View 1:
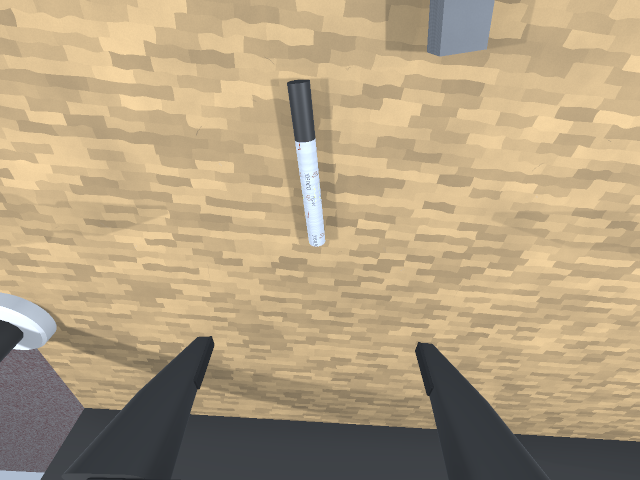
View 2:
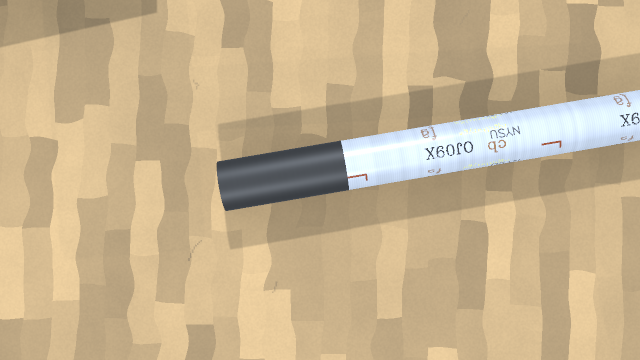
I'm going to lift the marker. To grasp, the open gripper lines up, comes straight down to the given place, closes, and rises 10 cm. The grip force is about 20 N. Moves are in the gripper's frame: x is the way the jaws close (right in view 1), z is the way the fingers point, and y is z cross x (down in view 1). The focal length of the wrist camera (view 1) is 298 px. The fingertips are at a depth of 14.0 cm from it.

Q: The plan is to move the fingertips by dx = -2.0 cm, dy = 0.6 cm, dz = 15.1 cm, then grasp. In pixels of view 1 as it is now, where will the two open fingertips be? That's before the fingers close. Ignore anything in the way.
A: (243, 195) and (351, 198)

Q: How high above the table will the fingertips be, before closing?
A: 0.6 cm

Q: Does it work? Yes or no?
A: Yes

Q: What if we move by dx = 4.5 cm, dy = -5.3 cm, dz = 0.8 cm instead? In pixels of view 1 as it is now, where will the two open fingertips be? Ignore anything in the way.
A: (312, 244) and (558, 251)

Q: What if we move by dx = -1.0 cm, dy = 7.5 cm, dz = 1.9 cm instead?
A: (227, 382) and (369, 386)
